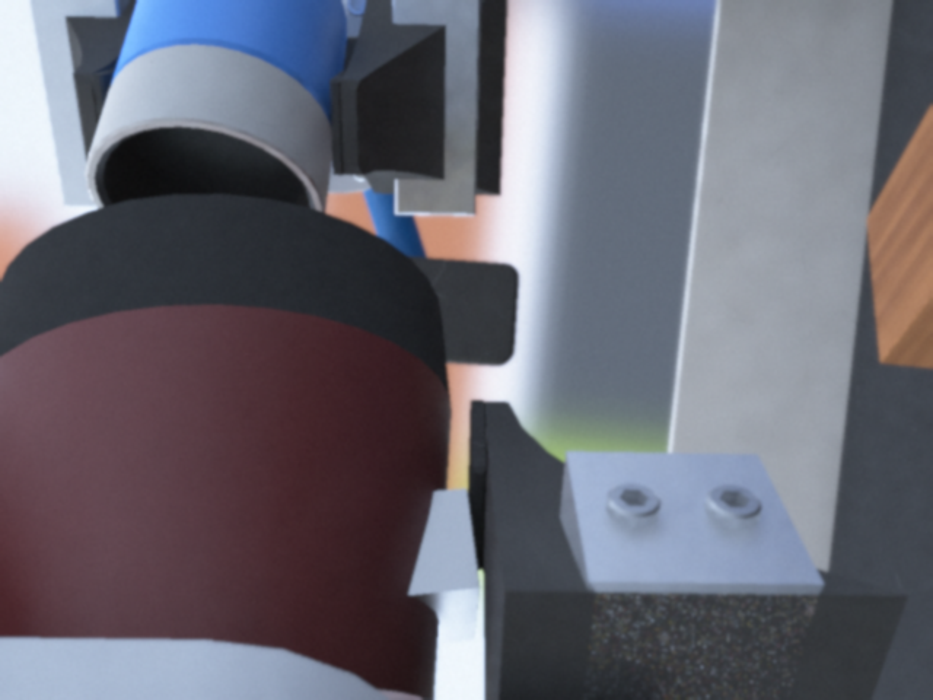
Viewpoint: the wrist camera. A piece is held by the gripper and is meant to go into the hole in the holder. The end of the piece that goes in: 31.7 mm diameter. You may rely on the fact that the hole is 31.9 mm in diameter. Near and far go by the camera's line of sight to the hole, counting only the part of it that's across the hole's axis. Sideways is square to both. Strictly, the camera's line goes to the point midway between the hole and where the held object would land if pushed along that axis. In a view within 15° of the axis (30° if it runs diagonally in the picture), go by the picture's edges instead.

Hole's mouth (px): (208, 204)
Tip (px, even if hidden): (236, 251)
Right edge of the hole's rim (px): (307, 227)
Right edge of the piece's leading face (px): (314, 262)
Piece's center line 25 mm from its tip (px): (230, 402)
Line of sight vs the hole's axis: 52°
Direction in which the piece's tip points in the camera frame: [-0.11, -0.85, 0.51]
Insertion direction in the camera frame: [0.01, -0.86, 0.51]
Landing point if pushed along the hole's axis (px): (248, 186)
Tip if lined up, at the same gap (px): (194, 268)

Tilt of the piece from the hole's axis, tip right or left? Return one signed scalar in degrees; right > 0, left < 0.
-6

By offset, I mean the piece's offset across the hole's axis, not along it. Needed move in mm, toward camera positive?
-6.7 mm

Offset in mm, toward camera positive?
6.7 mm
